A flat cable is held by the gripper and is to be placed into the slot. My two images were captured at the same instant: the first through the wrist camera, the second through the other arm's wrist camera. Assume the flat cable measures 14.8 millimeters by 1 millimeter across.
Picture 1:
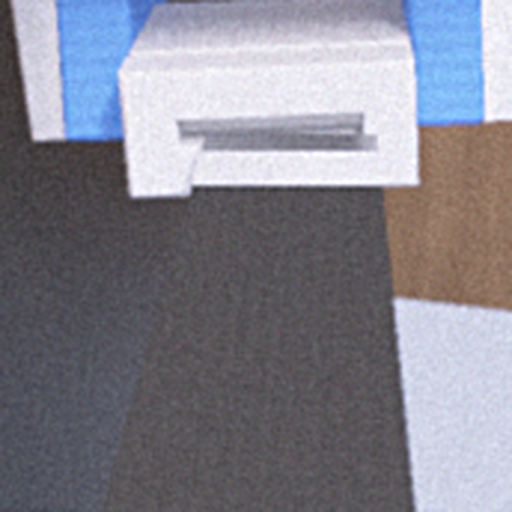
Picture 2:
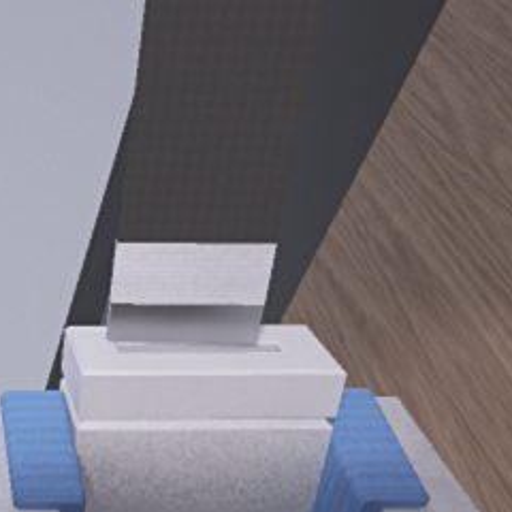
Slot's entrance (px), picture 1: (269, 131)
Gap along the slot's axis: 0.5 mm
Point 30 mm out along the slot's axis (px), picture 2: (254, 21)
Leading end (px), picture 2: (180, 339)
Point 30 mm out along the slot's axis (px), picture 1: (244, 312)
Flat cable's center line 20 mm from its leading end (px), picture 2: (212, 134)
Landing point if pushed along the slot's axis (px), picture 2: (179, 344)
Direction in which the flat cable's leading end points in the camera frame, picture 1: [0.00, -0.26, 0.96]
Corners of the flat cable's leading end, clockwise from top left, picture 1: (205, 134), (377, 134), (377, 145), (205, 145)
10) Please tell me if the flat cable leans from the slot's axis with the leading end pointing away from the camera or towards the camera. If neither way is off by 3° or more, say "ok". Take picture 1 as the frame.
ok
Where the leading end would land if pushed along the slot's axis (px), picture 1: (291, 137)
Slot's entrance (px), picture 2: (199, 346)
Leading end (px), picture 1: (291, 139)
